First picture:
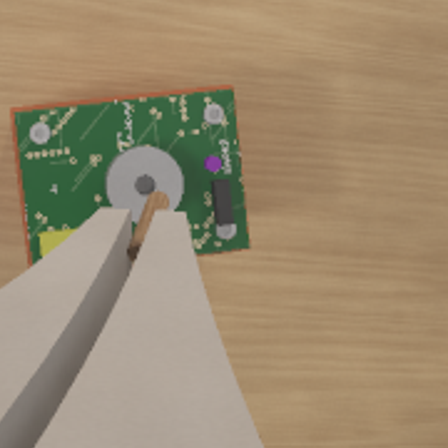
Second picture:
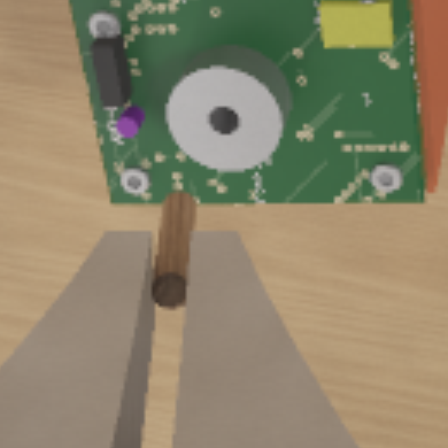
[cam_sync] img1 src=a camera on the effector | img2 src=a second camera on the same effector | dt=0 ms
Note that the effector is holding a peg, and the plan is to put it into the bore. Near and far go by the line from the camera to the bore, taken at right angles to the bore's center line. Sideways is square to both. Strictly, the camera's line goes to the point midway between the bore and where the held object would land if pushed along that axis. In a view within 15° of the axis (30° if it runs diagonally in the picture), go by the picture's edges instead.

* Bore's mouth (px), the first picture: x=145, y=185
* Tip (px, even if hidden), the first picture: x=158, y=200
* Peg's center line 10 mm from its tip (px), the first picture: x=152, y=216
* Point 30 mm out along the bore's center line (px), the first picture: x=160, y=195
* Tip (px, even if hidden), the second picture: x=179, y=205
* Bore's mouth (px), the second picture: x=224, y=120
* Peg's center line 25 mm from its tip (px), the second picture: x=172, y=277
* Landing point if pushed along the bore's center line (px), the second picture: x=223, y=112
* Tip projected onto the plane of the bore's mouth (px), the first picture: x=145, y=190
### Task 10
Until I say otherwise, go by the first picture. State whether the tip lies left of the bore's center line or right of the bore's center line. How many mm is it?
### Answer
0.0 mm
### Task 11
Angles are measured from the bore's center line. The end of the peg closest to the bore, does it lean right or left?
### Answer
It leans right.
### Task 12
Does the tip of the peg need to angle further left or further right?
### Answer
Further left
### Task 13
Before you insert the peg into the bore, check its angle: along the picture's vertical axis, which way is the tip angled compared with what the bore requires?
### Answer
Up
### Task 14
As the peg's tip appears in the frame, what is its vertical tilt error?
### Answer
Tip tilted up
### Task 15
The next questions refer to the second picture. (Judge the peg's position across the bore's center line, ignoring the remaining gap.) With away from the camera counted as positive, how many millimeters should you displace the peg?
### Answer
1.2 mm
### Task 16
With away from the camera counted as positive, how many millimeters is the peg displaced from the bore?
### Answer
-1.2 mm
